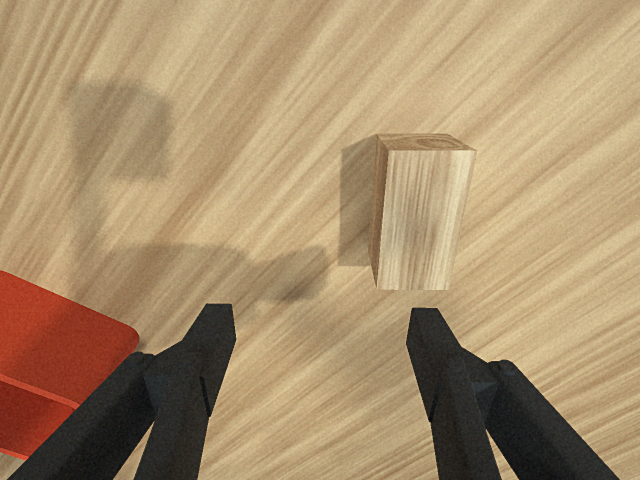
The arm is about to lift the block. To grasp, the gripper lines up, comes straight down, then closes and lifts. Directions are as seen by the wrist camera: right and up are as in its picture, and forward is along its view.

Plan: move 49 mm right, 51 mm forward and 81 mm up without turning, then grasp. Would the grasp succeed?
Yes.

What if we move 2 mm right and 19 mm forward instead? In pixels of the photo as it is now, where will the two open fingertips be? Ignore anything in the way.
(250, 312) and (403, 315)

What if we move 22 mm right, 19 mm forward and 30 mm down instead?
(294, 382) and (447, 385)

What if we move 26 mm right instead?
(303, 322) and (478, 326)

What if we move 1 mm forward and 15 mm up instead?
(234, 284) and (408, 287)

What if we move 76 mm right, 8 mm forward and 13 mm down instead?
(428, 350) and (592, 354)

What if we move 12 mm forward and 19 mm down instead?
(241, 360) and (401, 364)

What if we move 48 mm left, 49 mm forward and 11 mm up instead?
(166, 279) and (293, 282)

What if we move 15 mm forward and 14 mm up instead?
(243, 280) and (399, 283)
